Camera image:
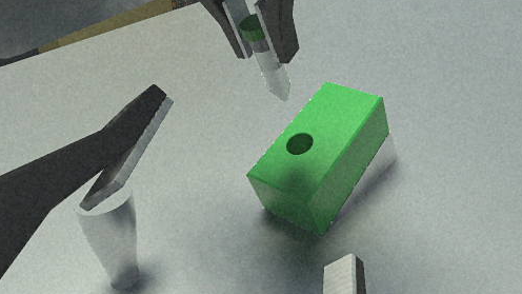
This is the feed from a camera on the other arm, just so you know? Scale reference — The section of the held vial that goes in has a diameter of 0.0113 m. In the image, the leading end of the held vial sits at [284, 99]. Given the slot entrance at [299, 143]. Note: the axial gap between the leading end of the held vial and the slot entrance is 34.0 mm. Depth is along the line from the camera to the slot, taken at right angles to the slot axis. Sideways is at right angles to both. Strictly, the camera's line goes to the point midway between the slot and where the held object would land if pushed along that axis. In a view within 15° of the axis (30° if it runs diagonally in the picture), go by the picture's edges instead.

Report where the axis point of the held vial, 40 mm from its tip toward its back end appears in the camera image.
[259, 34]

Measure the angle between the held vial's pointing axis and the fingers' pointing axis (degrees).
0°

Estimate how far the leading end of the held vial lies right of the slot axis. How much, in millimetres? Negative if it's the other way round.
1.0

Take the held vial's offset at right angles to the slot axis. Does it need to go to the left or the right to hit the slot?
left

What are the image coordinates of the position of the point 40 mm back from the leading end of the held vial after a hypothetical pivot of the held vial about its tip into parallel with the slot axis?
[259, 34]

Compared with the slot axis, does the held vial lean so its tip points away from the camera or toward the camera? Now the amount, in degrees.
0°

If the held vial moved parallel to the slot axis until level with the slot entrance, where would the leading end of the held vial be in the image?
[301, 144]

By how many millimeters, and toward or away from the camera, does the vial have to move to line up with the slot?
1.5 mm away from the camera.

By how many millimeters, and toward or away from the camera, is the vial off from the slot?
1.5 mm toward the camera.

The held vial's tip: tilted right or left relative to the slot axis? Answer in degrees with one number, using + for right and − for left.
0

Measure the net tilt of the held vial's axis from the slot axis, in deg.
0°
